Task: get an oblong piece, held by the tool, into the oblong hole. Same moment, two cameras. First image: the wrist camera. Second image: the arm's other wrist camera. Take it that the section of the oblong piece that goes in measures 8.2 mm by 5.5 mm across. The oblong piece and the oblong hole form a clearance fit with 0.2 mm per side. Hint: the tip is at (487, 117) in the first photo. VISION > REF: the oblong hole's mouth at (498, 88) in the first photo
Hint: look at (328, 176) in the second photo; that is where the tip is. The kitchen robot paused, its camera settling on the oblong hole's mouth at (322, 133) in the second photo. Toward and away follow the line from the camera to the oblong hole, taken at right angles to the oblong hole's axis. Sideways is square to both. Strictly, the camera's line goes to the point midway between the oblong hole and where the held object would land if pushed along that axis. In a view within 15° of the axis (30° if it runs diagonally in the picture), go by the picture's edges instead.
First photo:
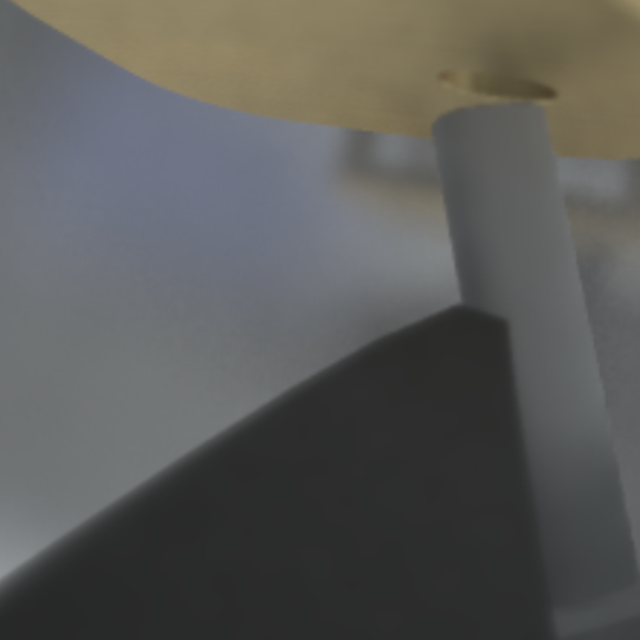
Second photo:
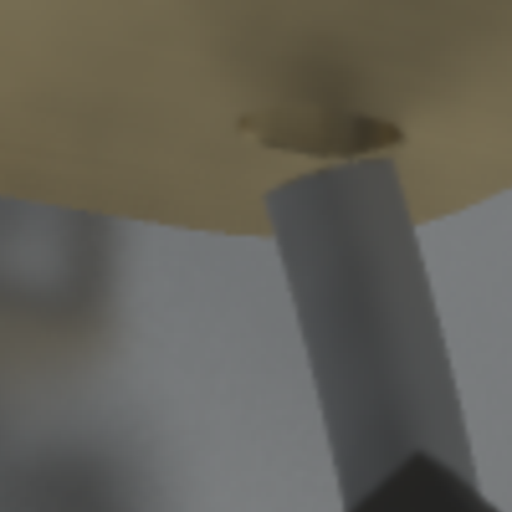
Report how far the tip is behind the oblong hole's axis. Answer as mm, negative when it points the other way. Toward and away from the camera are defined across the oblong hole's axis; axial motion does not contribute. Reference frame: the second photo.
-0.8
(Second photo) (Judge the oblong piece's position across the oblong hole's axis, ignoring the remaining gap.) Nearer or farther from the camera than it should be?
nearer
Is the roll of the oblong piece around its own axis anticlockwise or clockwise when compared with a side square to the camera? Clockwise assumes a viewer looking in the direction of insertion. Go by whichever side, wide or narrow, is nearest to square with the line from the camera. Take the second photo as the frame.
Anticlockwise
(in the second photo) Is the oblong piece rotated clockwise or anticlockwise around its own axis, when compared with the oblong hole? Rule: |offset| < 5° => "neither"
Clockwise
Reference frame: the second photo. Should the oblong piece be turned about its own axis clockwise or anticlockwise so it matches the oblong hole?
Anticlockwise
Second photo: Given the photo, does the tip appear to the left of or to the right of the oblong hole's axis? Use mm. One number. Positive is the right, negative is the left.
0.3
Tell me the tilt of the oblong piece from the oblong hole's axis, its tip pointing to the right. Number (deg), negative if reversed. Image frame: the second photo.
-18.4
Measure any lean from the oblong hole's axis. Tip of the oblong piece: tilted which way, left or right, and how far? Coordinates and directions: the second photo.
18.4° to the left
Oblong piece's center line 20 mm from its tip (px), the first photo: (543, 404)
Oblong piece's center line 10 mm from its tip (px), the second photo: (386, 383)
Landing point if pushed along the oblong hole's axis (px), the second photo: (328, 127)
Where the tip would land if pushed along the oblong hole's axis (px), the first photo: (494, 84)
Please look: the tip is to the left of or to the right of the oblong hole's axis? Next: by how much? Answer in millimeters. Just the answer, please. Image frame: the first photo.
0.4 mm left
